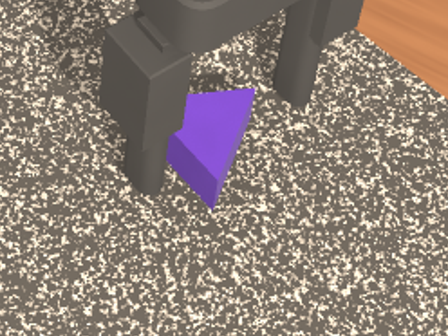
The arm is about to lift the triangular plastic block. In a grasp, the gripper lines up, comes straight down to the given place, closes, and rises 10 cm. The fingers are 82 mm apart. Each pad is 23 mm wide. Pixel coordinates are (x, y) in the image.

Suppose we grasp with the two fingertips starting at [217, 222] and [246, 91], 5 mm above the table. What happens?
It's held firmly, and lifts cleanly.
